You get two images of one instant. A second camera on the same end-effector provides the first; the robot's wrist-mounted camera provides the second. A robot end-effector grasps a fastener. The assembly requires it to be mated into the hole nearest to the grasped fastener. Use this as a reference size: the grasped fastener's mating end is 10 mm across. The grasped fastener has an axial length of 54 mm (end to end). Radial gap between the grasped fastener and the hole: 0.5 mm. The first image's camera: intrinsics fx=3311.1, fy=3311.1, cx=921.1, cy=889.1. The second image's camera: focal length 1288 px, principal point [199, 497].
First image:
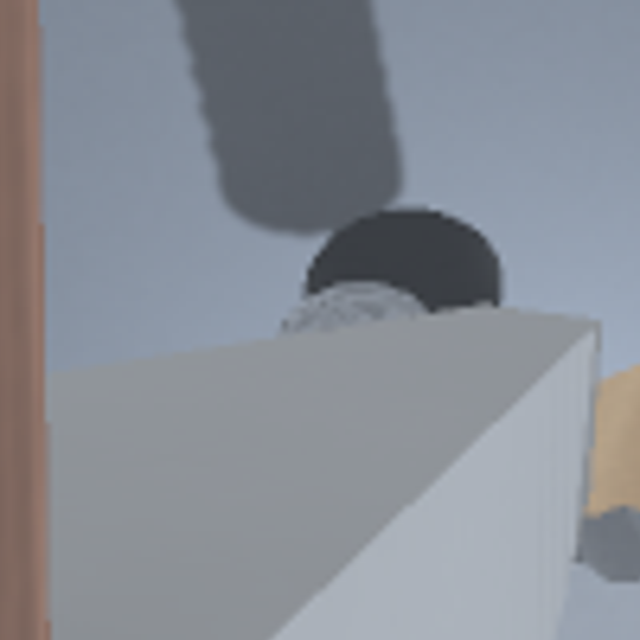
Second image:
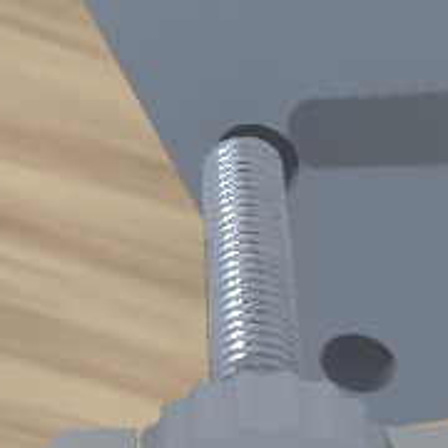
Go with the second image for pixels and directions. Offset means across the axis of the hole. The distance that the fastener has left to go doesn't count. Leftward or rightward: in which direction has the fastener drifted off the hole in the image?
Leftward

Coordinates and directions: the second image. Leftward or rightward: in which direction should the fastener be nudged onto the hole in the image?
Rightward

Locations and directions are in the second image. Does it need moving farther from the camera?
Yes.

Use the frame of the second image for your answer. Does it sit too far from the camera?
No.

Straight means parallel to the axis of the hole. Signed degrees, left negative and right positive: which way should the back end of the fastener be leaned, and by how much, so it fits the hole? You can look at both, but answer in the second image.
-16.0°

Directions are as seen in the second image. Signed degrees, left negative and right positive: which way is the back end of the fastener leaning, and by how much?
+16.0°
